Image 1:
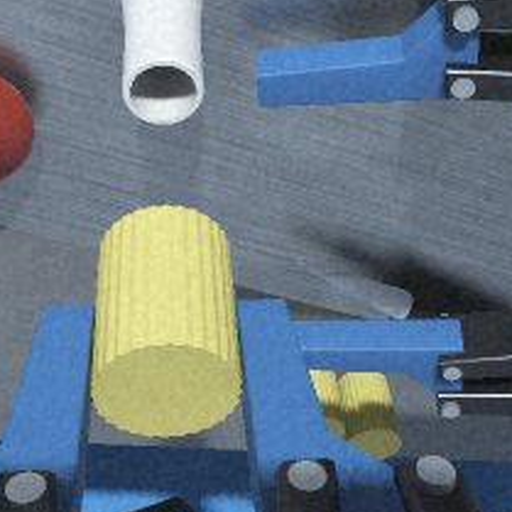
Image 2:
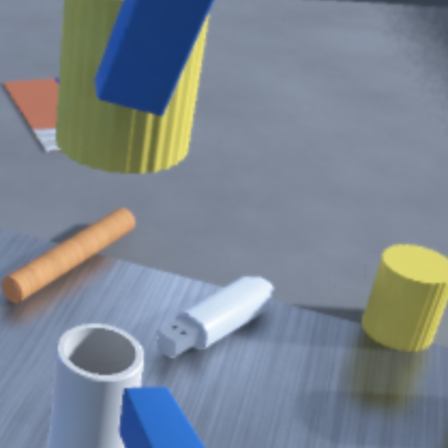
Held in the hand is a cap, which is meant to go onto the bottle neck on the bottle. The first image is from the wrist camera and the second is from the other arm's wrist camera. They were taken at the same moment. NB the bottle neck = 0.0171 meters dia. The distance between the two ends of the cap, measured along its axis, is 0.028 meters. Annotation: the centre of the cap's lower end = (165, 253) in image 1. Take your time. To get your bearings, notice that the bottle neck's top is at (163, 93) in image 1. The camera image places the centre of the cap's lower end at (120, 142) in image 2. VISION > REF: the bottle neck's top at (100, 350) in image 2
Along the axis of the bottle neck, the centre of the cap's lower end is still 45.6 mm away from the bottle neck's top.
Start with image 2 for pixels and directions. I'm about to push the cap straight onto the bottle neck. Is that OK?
Yes. It's lined up and straight, so guide it straight on.
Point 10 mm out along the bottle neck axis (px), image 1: (163, 122)
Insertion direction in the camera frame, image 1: [-0.06, -0.59, 0.80]
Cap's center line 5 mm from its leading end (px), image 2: (123, 115)
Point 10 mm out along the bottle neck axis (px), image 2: (104, 310)
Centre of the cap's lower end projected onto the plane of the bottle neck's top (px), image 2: (97, 350)
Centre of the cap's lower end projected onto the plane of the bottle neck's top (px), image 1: (163, 94)
